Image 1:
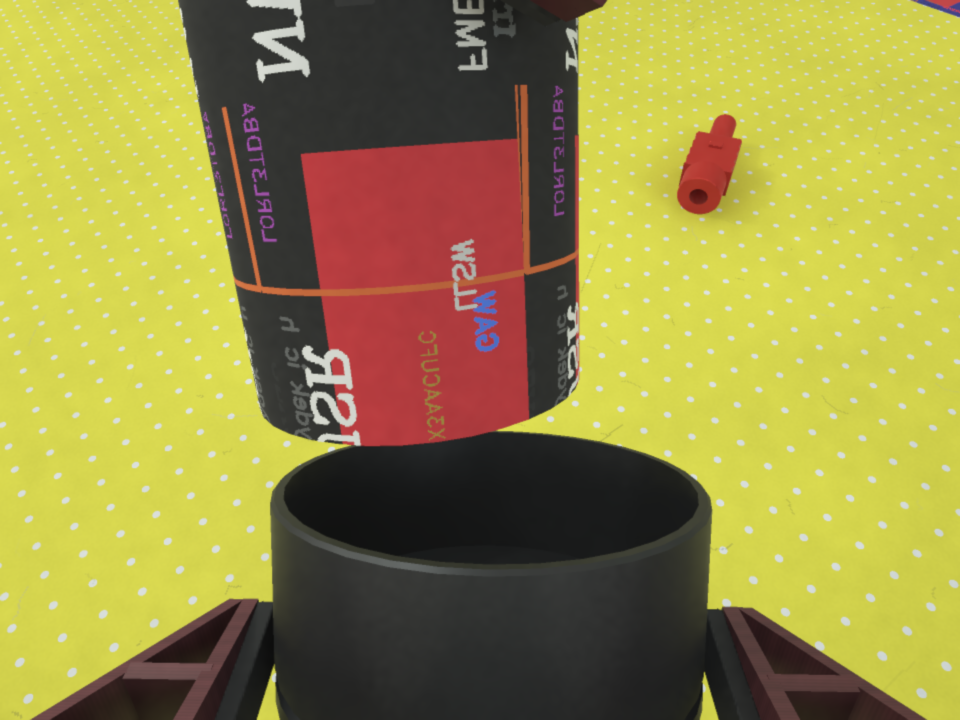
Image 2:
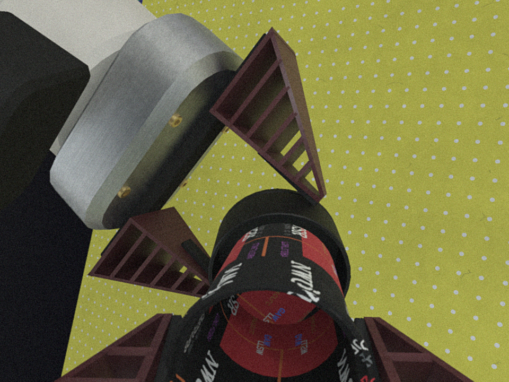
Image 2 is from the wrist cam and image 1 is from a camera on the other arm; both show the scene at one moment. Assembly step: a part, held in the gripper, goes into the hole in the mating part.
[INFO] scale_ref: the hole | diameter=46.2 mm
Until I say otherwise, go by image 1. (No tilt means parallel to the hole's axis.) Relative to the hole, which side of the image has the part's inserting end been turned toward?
Right
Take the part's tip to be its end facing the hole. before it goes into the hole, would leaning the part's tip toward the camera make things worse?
no
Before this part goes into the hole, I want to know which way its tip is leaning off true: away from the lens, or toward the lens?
Away from the lens
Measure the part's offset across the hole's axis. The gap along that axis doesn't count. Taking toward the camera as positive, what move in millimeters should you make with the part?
-5.8 mm
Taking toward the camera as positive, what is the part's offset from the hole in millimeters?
5.8 mm
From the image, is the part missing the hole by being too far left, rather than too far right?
Yes
